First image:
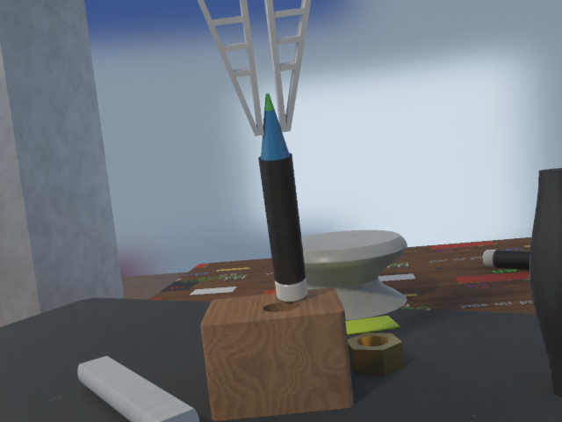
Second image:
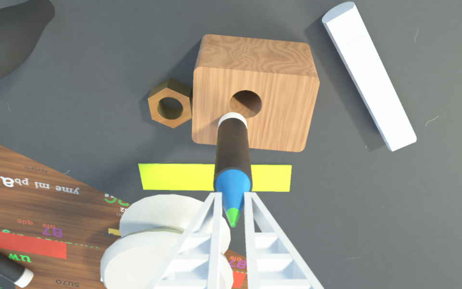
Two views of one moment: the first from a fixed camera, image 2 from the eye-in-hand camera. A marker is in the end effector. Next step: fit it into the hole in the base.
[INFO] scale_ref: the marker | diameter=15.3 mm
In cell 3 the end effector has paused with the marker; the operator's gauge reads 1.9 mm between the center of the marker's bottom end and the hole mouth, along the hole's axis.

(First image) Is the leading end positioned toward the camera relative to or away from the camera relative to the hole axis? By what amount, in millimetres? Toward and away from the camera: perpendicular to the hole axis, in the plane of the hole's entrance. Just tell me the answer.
Away, 12.5 mm
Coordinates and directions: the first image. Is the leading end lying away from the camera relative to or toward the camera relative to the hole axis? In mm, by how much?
Away, 12.5 mm
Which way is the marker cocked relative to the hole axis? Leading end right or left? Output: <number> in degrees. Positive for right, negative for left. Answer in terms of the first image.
1
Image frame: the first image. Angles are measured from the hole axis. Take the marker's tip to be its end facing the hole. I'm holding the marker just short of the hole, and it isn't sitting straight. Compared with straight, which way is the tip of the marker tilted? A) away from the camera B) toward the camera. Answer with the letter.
A
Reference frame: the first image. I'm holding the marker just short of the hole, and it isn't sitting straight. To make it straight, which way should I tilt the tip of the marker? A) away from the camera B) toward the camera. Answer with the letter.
B
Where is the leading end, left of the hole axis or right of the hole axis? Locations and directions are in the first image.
Right
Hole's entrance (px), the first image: (281, 306)
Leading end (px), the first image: (292, 295)
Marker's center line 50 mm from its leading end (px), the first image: (280, 199)
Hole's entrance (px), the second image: (245, 104)
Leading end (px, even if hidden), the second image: (232, 125)
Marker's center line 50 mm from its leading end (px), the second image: (232, 163)
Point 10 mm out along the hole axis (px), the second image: (245, 114)
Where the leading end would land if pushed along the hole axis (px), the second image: (232, 123)
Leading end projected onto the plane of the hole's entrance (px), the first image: (292, 298)
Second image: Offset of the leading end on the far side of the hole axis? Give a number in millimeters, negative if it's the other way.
12.3
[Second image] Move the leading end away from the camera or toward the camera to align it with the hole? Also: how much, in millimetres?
Toward, 12.3 mm
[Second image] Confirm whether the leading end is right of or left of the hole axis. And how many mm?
Left, 6.5 mm
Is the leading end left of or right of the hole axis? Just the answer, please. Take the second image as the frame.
Left
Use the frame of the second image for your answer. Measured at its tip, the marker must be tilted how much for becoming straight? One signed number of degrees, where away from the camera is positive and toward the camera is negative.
-15°
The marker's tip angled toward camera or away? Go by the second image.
away
